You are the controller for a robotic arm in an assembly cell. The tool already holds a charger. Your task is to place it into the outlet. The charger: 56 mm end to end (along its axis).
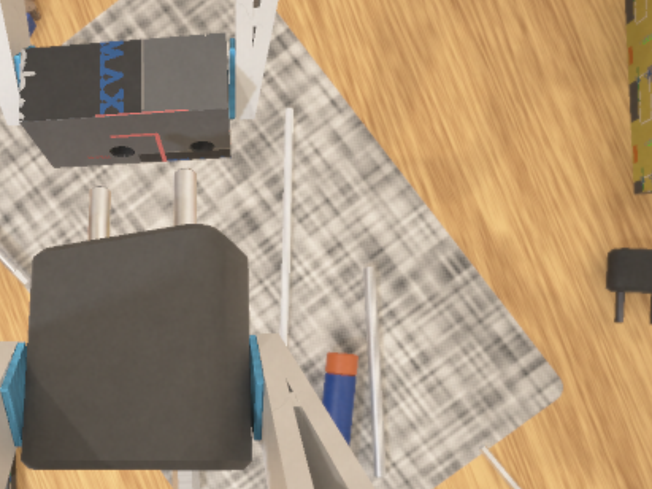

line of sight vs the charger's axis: 64 degrees
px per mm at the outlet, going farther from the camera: 1.9

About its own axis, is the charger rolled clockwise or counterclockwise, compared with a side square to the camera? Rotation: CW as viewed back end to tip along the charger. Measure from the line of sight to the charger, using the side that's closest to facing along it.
counterclockwise

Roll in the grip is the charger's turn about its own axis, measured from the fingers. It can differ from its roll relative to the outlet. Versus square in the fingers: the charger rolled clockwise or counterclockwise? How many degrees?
counterclockwise, 23 degrees

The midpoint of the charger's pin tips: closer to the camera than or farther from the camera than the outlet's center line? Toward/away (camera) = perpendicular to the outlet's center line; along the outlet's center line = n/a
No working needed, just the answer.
closer

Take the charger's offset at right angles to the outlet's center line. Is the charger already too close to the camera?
Yes
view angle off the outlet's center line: 65 degrees

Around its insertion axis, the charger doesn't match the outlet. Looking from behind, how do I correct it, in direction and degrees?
Clockwise by 18°

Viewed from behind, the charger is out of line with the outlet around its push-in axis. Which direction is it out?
Counterclockwise
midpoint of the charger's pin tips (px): (141, 181)
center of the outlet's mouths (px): (161, 149)

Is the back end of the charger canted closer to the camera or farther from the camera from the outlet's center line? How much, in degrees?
closer, 4 degrees

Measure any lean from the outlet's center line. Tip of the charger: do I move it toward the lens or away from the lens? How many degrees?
Toward the lens, 4°
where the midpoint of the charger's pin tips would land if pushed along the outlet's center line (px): (141, 102)
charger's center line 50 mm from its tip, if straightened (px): (143, 436)
